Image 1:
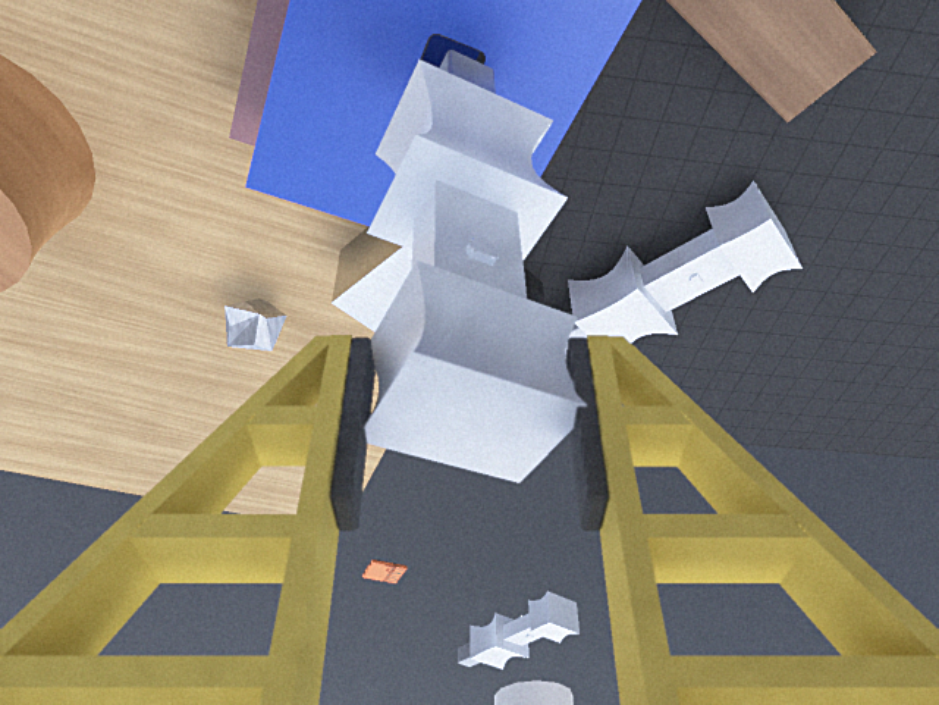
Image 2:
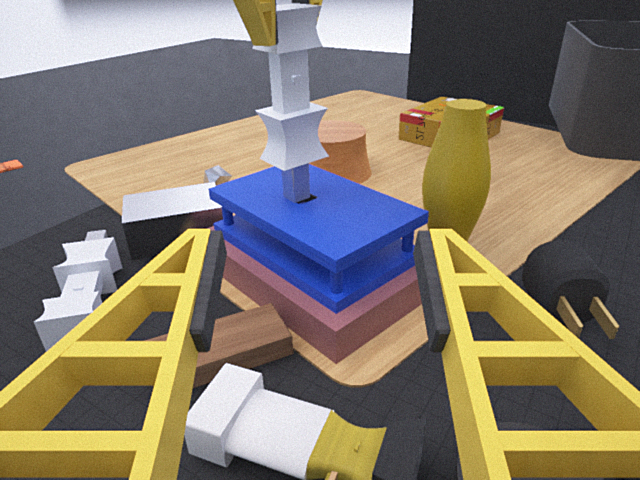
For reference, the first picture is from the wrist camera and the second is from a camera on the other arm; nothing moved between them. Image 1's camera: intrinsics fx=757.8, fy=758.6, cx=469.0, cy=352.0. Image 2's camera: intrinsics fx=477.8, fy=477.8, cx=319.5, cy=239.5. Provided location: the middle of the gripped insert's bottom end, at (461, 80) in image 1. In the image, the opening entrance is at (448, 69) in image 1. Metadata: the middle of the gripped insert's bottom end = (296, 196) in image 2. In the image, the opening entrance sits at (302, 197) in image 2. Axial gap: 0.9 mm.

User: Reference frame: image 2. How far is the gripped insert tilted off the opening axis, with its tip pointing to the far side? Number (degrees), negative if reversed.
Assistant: 1

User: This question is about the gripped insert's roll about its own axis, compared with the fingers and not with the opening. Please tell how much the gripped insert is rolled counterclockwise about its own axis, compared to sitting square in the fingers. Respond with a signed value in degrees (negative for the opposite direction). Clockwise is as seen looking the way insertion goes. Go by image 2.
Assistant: -26

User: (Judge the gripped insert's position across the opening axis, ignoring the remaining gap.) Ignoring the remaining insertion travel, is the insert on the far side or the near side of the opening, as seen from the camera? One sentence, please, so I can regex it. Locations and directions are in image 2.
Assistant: It is on the near side.

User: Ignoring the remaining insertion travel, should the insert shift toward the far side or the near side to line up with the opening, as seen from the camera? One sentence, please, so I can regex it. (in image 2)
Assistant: It should shift toward the far side.

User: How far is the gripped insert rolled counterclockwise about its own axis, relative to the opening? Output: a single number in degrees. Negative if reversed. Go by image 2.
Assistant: -4

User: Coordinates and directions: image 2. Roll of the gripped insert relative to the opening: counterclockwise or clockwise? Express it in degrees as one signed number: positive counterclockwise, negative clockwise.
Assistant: -4

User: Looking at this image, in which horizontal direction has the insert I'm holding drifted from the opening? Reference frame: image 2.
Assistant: To the left.

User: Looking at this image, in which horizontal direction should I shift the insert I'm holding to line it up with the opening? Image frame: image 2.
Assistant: To the right.
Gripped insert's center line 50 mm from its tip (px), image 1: (467, 264)
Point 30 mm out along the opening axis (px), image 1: (447, 165)
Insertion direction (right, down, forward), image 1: [-0.01, -0.74, 0.68]
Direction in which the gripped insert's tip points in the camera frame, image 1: [-0.02, -0.74, 0.67]
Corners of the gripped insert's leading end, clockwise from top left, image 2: (283, 196), (298, 191), (310, 197), (294, 203)
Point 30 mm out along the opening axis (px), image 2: (299, 132)
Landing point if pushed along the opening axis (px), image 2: (296, 198)
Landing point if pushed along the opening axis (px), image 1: (461, 77)
